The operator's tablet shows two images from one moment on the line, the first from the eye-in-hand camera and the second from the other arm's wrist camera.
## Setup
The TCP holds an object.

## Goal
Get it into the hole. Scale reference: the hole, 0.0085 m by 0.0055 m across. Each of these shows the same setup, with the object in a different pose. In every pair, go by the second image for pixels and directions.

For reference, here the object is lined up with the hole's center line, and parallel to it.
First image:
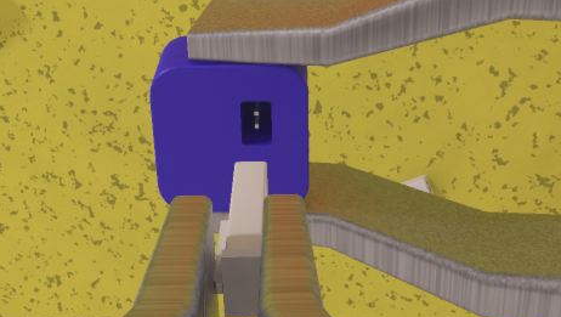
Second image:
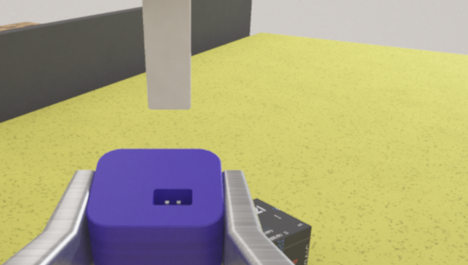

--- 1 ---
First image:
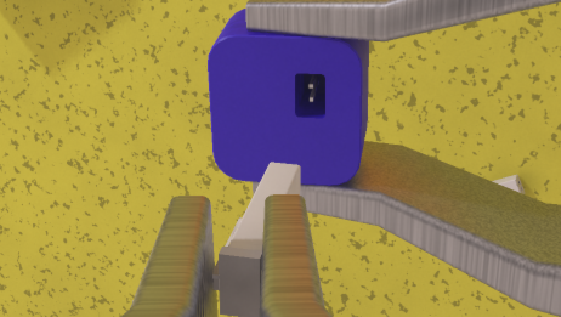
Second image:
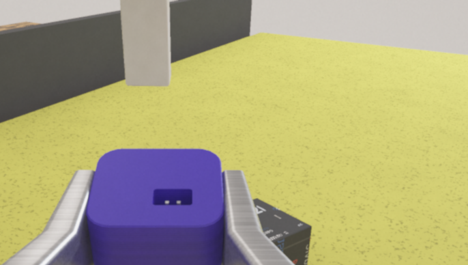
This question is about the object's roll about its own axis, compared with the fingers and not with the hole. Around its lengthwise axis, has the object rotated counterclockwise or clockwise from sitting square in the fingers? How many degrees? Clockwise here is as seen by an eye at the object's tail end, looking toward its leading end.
2° clockwise
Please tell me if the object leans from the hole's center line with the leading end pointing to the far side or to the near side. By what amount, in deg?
3° to the near side
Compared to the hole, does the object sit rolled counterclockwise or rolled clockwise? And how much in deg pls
2° clockwise
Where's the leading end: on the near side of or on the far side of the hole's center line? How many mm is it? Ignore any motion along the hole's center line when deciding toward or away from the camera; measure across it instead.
1 mm to the far side
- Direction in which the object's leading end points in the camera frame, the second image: [0.00, 0.84, 0.55]
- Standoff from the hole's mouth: 28 mm
